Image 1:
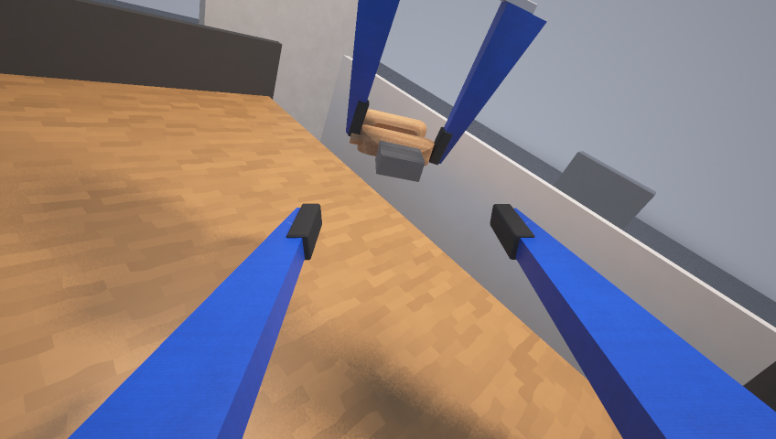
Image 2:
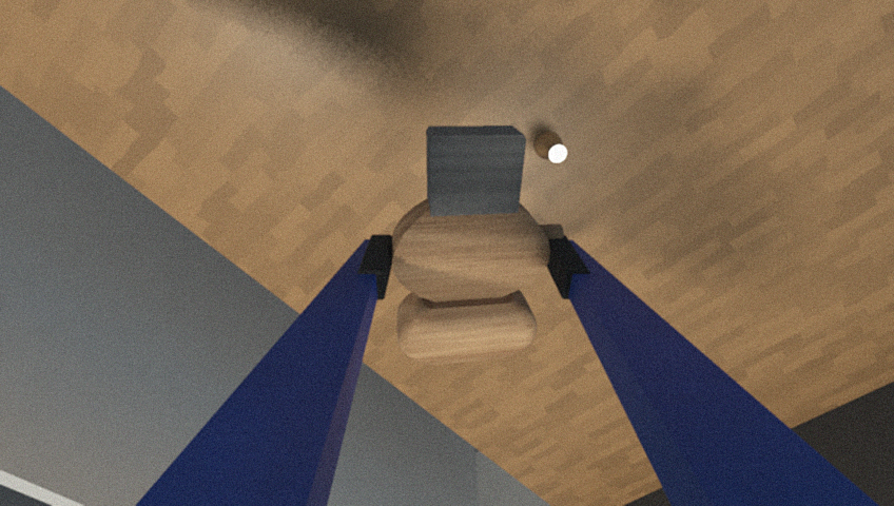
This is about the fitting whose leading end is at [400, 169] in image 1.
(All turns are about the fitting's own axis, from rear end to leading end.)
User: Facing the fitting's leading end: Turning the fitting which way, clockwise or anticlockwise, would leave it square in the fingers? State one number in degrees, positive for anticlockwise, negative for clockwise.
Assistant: -7
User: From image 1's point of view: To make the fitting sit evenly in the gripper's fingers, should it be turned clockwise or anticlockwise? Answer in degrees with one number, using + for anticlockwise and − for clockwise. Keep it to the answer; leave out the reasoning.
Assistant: -7
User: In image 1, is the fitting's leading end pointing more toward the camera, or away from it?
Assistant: Toward
